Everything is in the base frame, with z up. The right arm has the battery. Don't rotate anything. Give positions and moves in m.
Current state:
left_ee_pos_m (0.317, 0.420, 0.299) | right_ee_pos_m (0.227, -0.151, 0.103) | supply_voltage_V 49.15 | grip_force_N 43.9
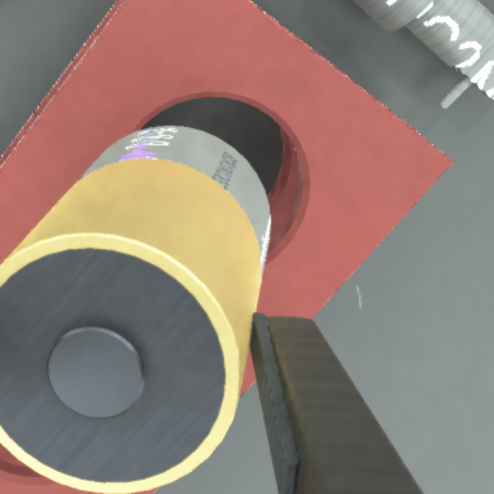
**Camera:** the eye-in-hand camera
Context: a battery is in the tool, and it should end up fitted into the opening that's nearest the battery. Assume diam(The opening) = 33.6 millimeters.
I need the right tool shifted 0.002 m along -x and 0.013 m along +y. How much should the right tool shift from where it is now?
(-0.002, 0.013, 0.000)
